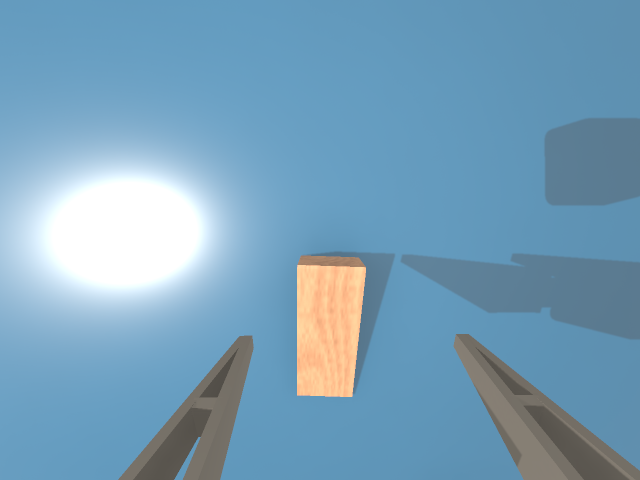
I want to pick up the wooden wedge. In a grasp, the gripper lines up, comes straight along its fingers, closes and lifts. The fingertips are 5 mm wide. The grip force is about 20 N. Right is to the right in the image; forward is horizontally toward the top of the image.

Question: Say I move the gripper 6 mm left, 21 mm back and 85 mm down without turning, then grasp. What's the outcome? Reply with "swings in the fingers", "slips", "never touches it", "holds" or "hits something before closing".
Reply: holds
